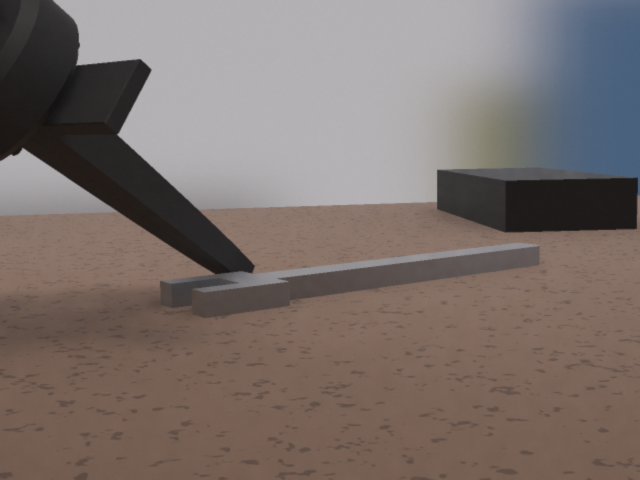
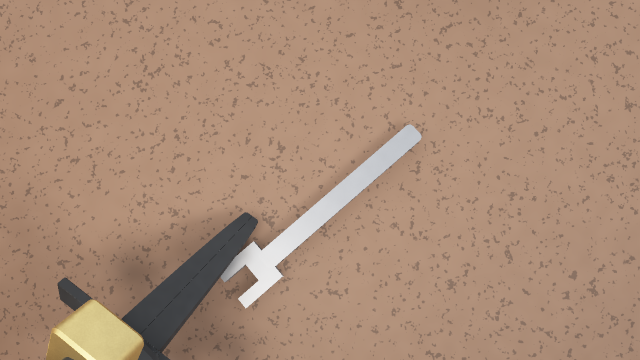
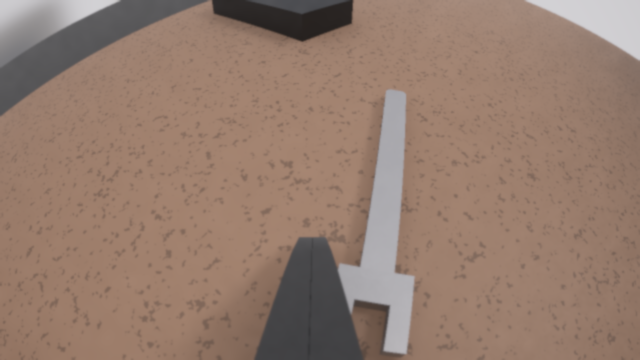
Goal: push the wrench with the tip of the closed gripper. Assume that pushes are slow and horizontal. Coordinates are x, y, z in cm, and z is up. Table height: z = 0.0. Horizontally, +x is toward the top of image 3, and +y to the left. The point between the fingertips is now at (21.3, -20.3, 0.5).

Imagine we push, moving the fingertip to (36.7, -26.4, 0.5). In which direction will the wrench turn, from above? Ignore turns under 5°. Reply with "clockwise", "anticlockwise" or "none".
none
